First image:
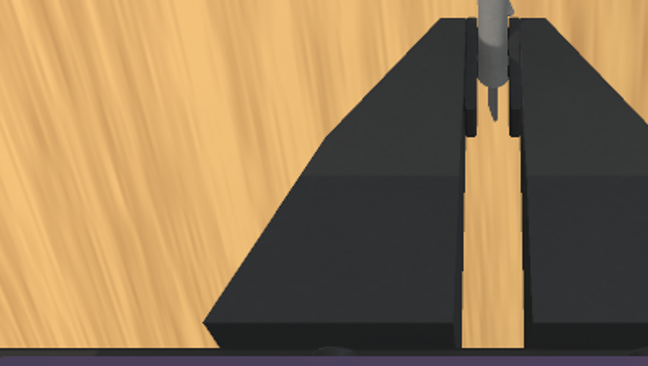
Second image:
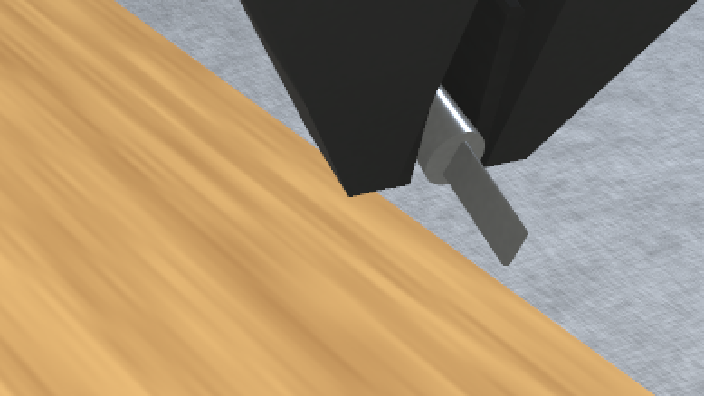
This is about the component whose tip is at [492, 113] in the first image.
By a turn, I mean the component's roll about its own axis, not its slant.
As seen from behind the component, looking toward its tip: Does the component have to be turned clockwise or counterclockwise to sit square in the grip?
clockwise
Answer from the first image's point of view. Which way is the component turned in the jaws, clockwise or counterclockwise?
counterclockwise
